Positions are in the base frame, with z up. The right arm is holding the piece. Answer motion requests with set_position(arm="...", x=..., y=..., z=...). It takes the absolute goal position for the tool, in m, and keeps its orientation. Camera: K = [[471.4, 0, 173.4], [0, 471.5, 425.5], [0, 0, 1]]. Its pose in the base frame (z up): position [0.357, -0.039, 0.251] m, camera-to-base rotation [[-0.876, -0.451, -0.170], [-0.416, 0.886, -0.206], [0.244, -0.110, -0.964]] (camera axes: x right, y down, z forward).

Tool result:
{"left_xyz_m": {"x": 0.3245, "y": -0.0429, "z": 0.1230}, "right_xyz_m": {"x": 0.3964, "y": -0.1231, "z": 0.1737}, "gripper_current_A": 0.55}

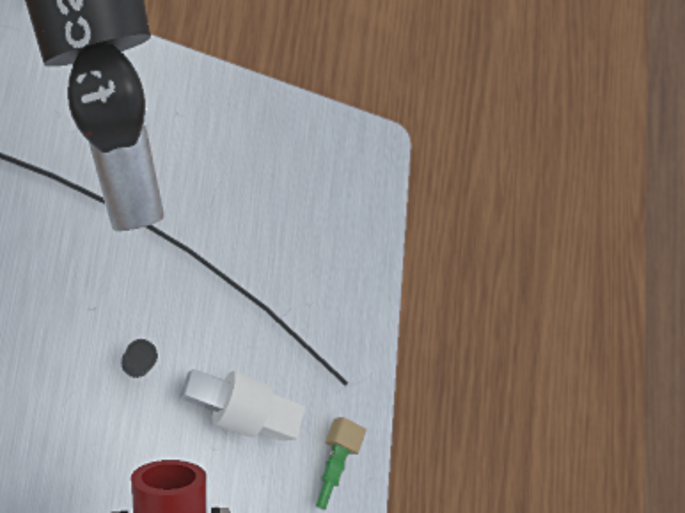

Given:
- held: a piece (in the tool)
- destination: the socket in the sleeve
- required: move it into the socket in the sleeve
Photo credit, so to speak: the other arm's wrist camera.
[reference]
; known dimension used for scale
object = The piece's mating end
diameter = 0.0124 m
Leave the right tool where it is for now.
set_position(arm="right", x=0.3964, y=-0.1231, z=0.1737)
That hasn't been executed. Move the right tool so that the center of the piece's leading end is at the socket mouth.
set_position(arm="right", x=0.3615, y=-0.0763, z=0.1557)
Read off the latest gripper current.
0.55 A
